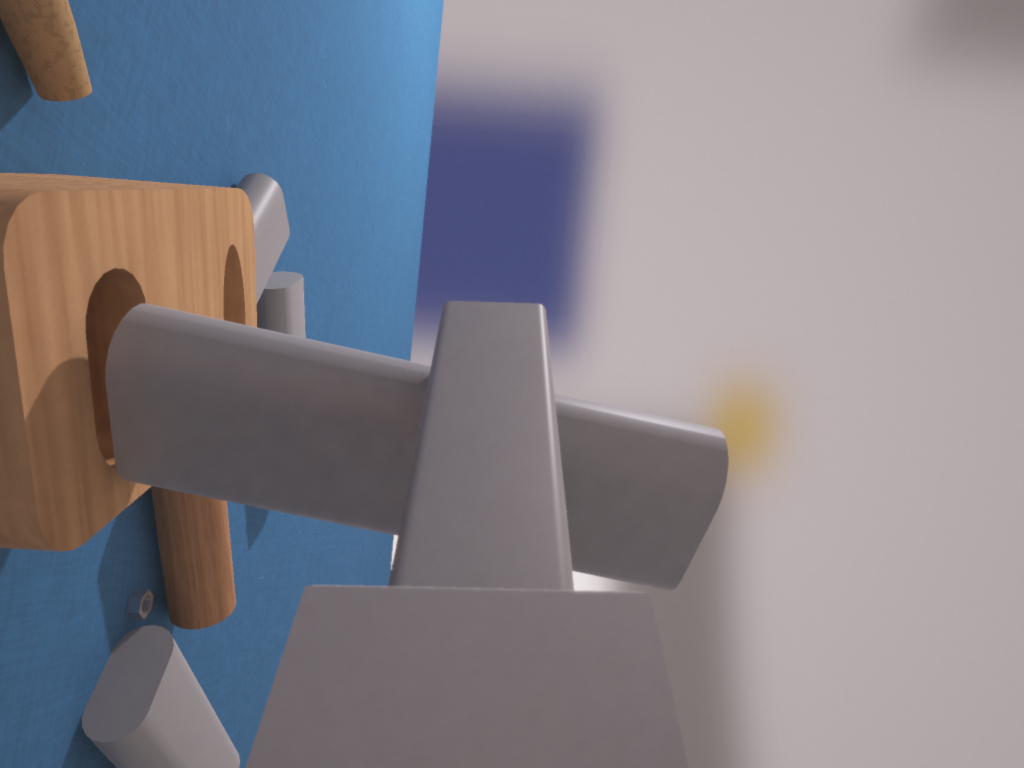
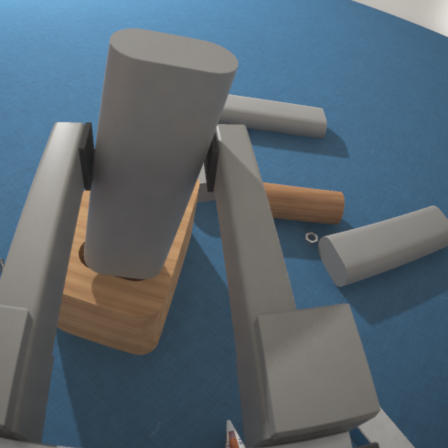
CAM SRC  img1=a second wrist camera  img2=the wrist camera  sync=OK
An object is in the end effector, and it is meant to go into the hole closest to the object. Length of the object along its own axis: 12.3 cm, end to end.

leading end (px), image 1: [139, 395]
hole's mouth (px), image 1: [123, 370]
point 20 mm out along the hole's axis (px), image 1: [217, 376]
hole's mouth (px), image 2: [117, 257]
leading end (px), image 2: [123, 259]
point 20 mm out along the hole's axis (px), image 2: [116, 235]
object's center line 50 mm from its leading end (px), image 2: [138, 199]
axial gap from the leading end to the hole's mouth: 4.4 mm
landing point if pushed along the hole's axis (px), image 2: [123, 263]
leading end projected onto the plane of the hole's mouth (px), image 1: [118, 393]

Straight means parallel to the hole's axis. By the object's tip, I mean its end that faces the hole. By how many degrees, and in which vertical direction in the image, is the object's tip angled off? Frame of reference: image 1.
8° up

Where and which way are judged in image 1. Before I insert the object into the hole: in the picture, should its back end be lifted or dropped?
Lifted

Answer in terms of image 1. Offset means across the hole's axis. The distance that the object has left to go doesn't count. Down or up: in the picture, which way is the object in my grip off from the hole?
down

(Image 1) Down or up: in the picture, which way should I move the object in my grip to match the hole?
up

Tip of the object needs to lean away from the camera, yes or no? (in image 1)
Yes

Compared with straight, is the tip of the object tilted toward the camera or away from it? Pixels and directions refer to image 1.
The tip is tilted 2° toward the camera.

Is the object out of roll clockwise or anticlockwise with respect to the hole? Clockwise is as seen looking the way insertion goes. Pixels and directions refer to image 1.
anticlockwise

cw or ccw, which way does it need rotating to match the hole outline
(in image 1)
cw

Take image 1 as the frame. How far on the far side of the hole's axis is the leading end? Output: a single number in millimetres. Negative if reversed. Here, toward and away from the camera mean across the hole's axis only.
-1.1

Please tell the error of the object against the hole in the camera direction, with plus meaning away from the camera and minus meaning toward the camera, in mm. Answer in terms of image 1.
-1.1 mm

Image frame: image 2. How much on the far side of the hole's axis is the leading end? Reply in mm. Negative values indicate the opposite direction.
-4.1

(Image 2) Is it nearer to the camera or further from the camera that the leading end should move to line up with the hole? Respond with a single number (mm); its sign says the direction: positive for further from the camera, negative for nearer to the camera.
4.1

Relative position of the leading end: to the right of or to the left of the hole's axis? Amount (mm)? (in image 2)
right, 3.2 mm

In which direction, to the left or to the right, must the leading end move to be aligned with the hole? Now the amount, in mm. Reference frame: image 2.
left, 3.2 mm
